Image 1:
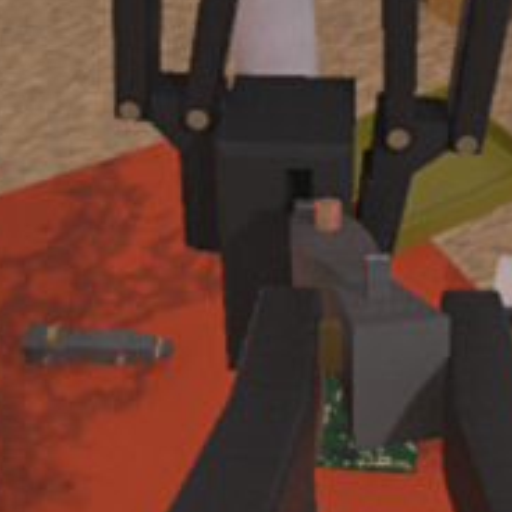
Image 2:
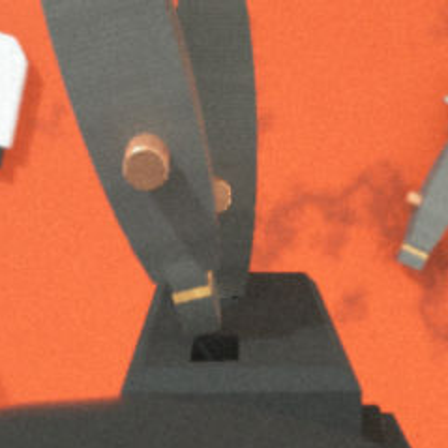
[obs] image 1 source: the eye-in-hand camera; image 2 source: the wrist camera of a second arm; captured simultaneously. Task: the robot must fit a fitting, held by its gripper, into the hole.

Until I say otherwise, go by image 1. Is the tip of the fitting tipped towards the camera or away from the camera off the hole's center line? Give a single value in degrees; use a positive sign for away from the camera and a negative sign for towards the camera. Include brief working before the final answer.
Tip at (305, 221)
50 mm back along its center line: (360, 315)
If it were straight, that would be at (288, 377)
The difference has a component of 59.1 px towards the camera
At about 4.7 px/mm, that's 59.1 / 4.7 = 12.6 mm
Its rear end leans asin(12.6 / 50) = 15° that way, so its tip points away from the camera
Answer: 15

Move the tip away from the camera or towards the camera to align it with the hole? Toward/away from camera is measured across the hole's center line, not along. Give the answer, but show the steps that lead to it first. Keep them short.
Image 1: tip at (305, 221), hole at (299, 193)
Image 2: tip at (203, 316), hole at (215, 348)
Let g be the gap along the axis, d the offset away from image 1's camera, and s the offset to the right in image 1
s ≈ 2.0 mm
In image 1 it looks 5.7 mm out along the axis: 0.51 g + 0.86 d - 0.01 s = 5.7
In image 2 it looks 4.1 mm out along the axis: 0.96 g + 0.27 d + 0.03 s = 4.1
Solving: g = 2.8 mm, d = 5.0 mm
Answer: Towards

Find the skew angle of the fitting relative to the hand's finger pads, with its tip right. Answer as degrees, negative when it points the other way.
-13

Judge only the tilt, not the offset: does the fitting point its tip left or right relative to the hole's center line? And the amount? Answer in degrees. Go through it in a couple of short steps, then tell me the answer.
Tip at (305, 221)
50 mm back along its center line: (360, 315)
If it were straight, that would be at (288, 377)
The difference has a component of 63.2 px right
At about 6.14 px/mm, that's 63.2 / 6.14 = 10.3 mm
Its rear end leans asin(10.3 / 50) = 12° that way, so its tip points left
Answer: Left, 12°

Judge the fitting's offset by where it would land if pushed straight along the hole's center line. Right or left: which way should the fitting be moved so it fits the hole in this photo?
left

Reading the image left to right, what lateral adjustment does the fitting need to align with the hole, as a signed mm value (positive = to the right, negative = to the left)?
-2.0 mm
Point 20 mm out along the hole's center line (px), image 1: (292, 245)
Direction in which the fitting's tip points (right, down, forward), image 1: [-0.22, -0.12, 0.97]
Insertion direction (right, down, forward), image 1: [0.01, -0.35, 0.94]
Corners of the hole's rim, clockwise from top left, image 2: (192, 336), (238, 335), (239, 361), (189, 361)
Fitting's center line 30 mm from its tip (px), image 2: (133, 81)
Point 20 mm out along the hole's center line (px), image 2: (211, 183)
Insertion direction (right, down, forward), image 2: [0.00, 0.92, 0.38]
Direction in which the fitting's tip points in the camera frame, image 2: [0.22, 0.78, 0.58]
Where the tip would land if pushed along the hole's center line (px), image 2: (204, 337)
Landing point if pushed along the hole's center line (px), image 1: (306, 214)

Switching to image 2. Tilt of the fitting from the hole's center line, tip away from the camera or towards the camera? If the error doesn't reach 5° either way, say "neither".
Away

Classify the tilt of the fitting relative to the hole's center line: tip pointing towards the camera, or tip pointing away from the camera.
Away
